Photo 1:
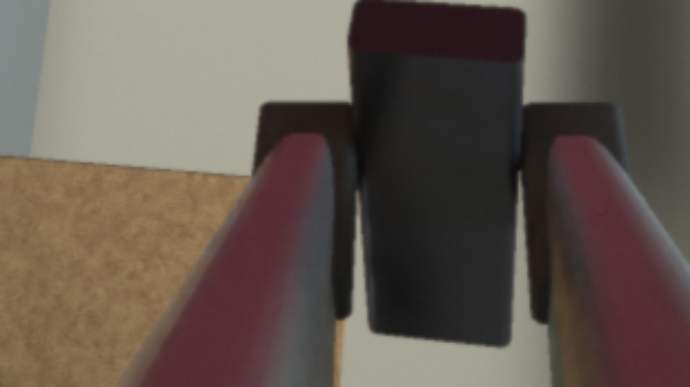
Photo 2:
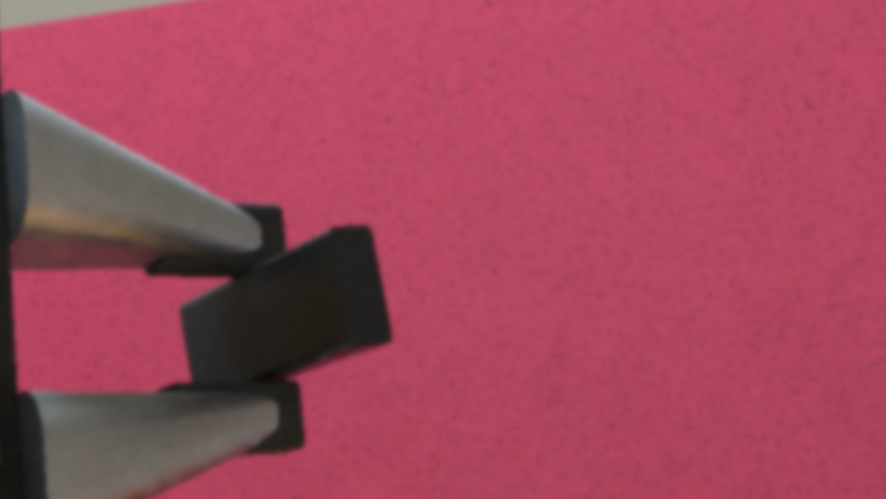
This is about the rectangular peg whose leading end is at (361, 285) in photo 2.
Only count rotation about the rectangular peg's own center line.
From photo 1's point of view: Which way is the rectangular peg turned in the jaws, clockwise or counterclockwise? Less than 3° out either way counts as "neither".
Clockwise
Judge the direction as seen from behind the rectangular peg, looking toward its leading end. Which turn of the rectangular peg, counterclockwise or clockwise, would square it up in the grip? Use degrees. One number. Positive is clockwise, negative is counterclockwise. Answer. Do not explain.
-5
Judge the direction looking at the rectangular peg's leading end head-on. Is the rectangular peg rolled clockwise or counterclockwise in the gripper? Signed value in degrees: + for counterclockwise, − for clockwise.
5
